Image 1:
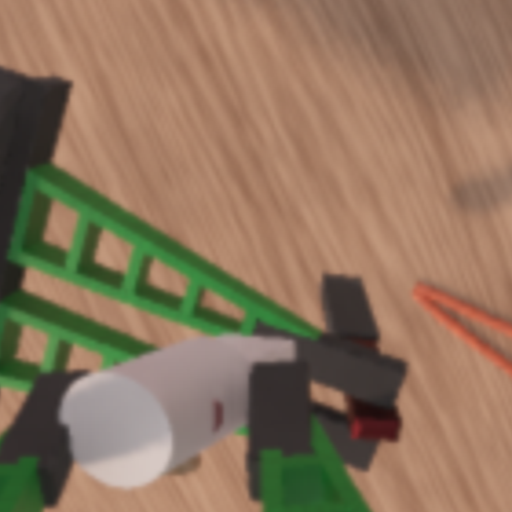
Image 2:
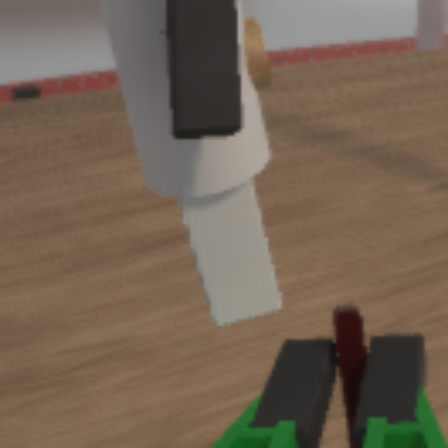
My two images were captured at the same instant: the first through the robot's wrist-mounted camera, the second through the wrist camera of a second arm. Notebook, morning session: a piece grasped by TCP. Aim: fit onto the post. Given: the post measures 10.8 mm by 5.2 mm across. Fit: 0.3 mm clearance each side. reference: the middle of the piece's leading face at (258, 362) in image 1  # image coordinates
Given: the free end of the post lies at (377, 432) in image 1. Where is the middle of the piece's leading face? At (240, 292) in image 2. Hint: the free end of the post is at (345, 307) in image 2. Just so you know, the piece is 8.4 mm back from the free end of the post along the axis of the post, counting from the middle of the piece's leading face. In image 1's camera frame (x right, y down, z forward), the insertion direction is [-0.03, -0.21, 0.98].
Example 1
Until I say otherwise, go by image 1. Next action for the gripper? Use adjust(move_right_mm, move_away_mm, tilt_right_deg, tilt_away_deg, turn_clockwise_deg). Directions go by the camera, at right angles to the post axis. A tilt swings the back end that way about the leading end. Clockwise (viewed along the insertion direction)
adjust(23.0, 23.7, 23, 12, 9)
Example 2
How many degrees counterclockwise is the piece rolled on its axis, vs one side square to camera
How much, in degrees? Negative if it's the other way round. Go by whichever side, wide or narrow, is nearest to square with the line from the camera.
-28
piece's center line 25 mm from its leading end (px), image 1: (200, 390)
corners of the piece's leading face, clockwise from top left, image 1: (222, 333), (295, 339), (295, 391), (222, 383)
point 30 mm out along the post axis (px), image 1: (394, 500)
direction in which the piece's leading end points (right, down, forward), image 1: [0.38, -0.05, 0.92]
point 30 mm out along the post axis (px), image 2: (328, 148)
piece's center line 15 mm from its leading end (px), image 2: (217, 207)
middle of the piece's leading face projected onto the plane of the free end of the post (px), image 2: (247, 345)
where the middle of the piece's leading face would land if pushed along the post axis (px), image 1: (258, 347)
